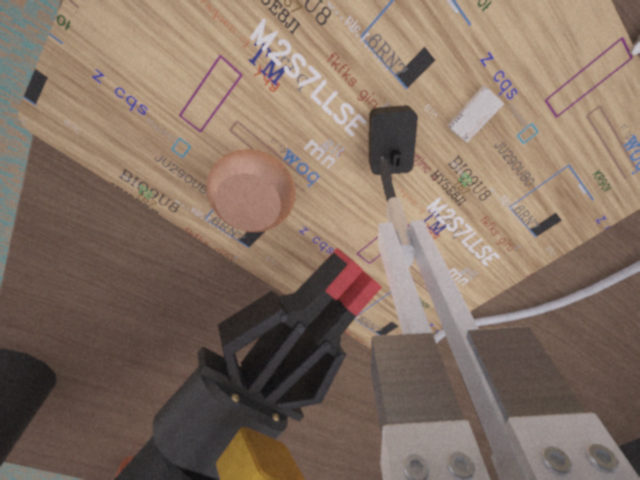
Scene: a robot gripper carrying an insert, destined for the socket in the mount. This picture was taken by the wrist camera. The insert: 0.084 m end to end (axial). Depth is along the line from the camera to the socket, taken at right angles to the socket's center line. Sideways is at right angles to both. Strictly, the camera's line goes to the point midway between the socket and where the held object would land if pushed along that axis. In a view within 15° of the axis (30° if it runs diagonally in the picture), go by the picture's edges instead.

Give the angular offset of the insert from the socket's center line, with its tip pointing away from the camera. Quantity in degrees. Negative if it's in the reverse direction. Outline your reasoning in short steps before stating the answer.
If it were straight, the insert would be seen about 24° from end-on
It's seen about 26° from end-on
Its rear end leans 26 - 24 = 2° away from the camera, so its tip points toward the camera
Final answer: -2
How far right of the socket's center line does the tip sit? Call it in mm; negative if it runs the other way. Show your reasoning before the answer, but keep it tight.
Tip at (381, 159), socket at (397, 162)
Gap along the axis ≈ 0.3 mm
Pushed straight in, it lands at (381, 159)
Its miss has a component of 13.7 px left
Scale that way ≈ 1.82 px/mm
Offset = 13.7 / 1.82 = 7.5 mm
Final answer: -7.5
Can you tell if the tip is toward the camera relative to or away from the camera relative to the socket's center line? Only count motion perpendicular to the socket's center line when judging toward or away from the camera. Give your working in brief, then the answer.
Tip at (381, 159), socket at (397, 162)
Gap along the axis ≈ 0.3 mm
Pushed straight in, it lands at (381, 159)
Its miss has a component of 9.9 px toward the camera
Scale that way ≈ 1.6 px/mm
Offset = 9.9 / 1.6 = 6.2 mm
Final answer: toward
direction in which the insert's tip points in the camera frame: [0.03, -0.62, 0.78]
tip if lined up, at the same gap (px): (398, 162)
